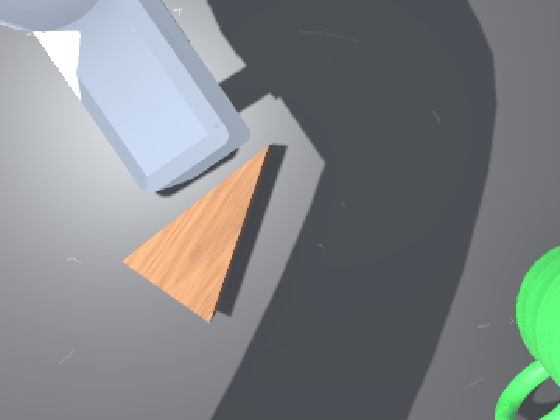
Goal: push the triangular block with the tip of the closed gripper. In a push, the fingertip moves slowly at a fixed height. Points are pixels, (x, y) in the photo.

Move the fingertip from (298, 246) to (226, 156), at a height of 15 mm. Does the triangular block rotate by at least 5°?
Yes.
